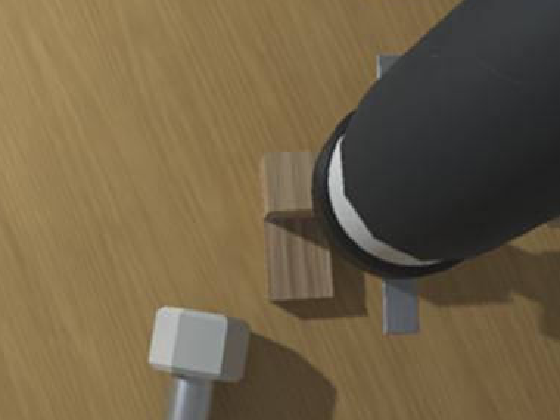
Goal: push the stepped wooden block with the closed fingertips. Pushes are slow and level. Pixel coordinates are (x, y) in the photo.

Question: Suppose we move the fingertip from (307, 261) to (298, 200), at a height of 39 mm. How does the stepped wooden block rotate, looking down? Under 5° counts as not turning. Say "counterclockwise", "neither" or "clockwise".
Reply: neither
